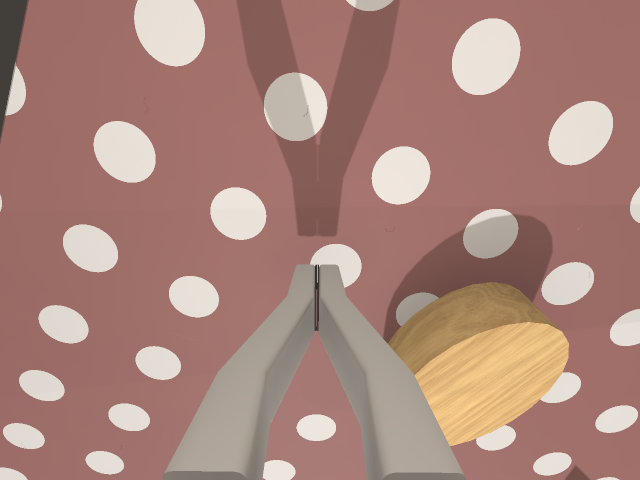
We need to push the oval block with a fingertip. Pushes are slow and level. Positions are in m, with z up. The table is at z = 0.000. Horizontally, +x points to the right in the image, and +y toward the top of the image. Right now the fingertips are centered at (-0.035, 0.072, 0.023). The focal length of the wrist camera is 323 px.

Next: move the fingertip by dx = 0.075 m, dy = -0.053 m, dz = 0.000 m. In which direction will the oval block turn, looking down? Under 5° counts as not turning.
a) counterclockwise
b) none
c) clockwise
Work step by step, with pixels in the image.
The push goes from (317, 284) to (454, 366).
In the image, it goes mostly right.
The center of mass is at (460, 366). Projected to the push's height, it's at (463, 373).
The push's line passes through the center of mass.
Pushing right, through the center of mass, slides it with almost no turn.
Answer: b

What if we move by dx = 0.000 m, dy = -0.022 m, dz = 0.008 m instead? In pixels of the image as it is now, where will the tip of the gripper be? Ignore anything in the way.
(317, 332)
